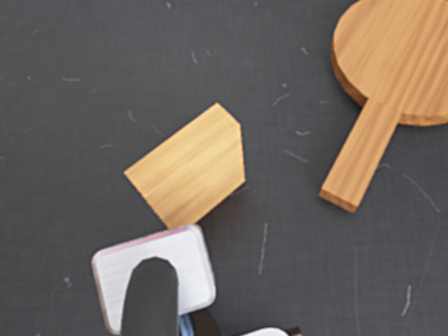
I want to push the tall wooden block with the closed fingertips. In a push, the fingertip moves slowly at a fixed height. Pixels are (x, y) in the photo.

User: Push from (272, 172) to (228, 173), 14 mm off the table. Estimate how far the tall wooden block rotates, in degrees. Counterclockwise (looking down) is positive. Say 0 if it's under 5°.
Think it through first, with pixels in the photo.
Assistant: In the photo, it goes mostly left.
The center of mass is at (194, 177). Projected to the push's height, it's at (200, 192).
The push's line passes above the center of mass.
Pushing left, above the center of mass, turns it counterclockwise.
Answer: 13
